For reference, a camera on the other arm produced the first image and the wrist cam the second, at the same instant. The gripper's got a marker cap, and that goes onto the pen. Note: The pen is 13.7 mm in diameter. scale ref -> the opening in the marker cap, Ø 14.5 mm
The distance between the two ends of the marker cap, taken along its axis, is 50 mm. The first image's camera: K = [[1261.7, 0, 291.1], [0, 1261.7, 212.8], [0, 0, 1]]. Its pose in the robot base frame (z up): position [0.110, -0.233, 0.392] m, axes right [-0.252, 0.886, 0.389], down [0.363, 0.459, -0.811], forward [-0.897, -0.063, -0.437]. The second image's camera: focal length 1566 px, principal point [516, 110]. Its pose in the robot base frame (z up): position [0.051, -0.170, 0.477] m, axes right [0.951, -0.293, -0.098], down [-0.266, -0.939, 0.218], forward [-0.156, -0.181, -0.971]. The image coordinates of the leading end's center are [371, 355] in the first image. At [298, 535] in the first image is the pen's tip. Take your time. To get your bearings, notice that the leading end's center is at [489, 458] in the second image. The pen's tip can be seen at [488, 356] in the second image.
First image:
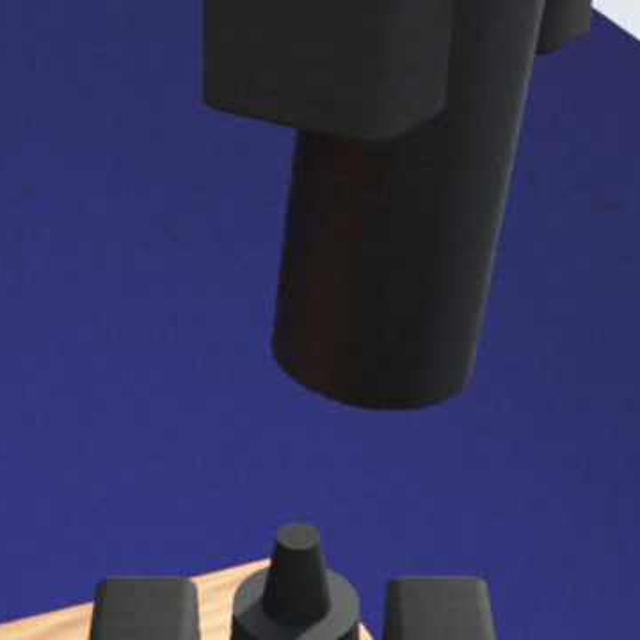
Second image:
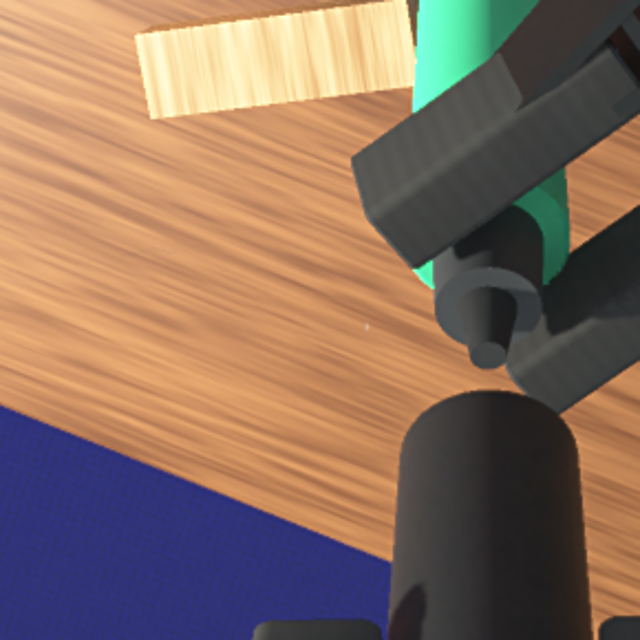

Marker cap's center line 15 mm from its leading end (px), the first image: [395, 195]
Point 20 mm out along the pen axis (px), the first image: [304, 348]
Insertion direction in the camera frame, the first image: [-0.03, 0.92, 0.38]
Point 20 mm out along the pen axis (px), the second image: [489, 494]
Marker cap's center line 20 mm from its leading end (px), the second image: [490, 616]
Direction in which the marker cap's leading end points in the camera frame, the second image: [-0.02, -0.48, 0.88]
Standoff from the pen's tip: 22 mm
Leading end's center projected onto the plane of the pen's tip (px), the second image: [488, 310]
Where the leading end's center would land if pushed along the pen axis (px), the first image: [359, 561]
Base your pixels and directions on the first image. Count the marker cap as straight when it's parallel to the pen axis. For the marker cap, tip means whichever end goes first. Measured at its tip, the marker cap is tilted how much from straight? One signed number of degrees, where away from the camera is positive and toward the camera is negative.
+3°
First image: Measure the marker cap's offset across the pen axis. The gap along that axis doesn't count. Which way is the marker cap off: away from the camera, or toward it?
toward
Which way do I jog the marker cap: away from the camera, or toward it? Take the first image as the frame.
away
